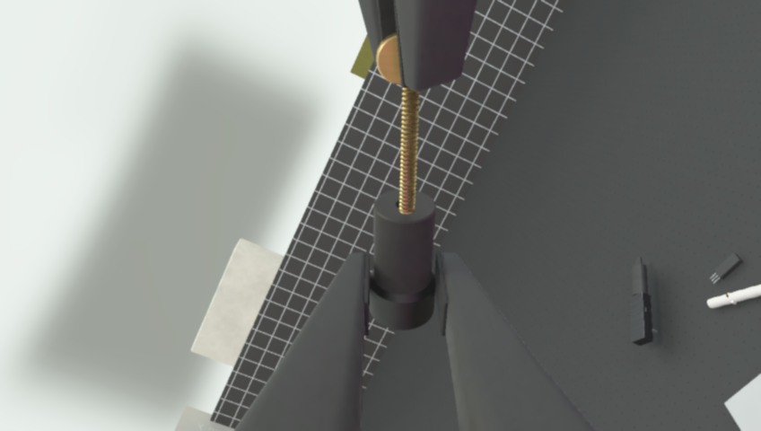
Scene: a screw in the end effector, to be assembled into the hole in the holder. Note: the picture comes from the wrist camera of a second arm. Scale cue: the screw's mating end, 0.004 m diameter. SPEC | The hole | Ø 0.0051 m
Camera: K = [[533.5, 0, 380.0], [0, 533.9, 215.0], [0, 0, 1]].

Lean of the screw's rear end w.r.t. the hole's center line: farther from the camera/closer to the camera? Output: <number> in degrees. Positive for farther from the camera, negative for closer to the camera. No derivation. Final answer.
0.0

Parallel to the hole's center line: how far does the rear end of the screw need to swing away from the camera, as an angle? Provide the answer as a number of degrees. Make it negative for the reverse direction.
0.0

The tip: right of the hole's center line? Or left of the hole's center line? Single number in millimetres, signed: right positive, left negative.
0.6

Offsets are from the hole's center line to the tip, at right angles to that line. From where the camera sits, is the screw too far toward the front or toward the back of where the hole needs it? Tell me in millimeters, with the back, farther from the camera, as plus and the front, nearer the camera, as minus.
-6.9 mm

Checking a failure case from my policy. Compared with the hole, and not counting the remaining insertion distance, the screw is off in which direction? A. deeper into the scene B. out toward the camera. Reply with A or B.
B
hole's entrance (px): (404, 204)
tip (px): (406, 210)
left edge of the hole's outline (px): (395, 204)
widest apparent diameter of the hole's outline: 19 px
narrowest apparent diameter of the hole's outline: 10 px
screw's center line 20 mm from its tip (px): (409, 139)
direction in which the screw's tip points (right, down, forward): [0.00, 0.83, 0.56]
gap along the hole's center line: 2.5 mm
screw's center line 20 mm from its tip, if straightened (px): (409, 139)
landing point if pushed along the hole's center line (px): (406, 218)
